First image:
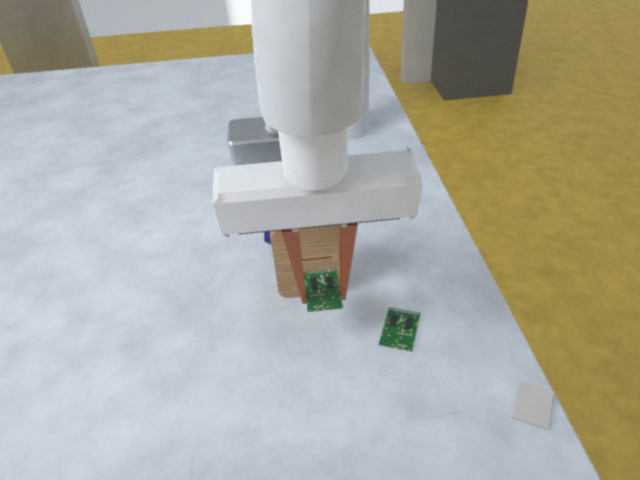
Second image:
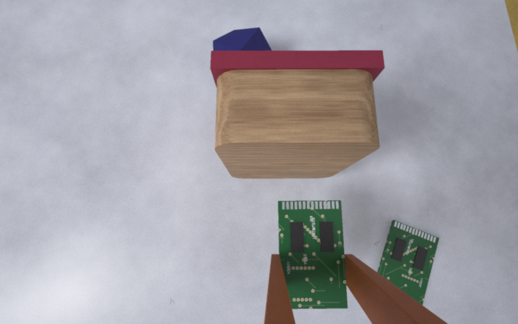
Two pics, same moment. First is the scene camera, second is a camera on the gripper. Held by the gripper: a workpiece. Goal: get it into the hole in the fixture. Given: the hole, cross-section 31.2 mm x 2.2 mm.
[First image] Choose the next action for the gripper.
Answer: Swing the workpiece's tail end 3° nearer to the camera, pivoting on its tip. Shift the workpiece 2.6 mm to the left and 1.0 mm further from the camera. Then slide it straight in.
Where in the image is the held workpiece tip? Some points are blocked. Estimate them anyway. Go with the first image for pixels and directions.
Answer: [320, 270]
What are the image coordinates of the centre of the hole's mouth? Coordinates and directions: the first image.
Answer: [315, 259]
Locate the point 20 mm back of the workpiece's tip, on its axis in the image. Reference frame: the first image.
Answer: [322, 286]
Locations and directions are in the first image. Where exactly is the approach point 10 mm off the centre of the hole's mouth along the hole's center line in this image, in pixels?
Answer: [316, 265]
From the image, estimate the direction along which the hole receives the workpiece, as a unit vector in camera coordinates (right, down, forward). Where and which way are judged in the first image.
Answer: [-0.09, -0.62, 0.78]
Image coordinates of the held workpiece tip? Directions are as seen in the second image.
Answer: [309, 200]
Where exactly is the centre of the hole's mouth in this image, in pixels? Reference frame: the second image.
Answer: [302, 164]
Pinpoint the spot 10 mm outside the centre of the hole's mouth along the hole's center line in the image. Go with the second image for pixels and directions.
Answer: [302, 183]
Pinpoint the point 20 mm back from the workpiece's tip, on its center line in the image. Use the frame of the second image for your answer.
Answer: [311, 243]
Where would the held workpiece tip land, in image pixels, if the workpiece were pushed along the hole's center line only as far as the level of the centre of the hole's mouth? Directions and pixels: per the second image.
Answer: [307, 163]
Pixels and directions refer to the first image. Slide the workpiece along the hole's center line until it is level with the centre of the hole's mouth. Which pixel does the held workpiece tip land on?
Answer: [318, 257]
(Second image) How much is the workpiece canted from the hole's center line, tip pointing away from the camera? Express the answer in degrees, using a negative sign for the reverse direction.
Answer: -3
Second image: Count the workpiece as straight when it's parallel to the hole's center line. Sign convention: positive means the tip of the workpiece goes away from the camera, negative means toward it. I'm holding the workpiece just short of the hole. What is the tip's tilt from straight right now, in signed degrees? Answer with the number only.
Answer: -3
